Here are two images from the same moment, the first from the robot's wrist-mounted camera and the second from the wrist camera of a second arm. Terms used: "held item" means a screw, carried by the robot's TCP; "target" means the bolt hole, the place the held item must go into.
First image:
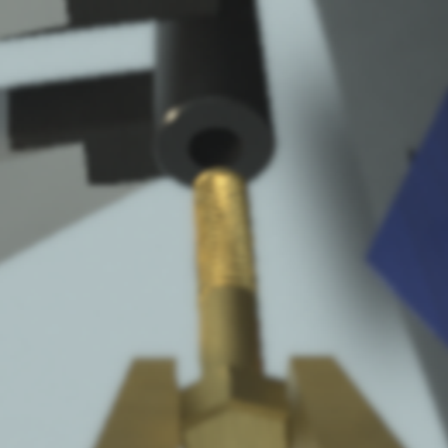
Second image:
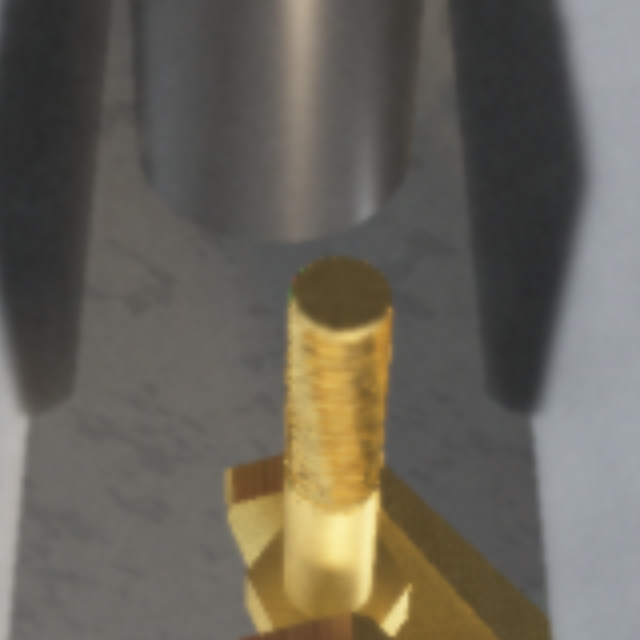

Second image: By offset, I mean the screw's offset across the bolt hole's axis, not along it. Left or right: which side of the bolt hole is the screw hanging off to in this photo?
right
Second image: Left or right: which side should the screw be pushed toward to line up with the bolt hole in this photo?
left
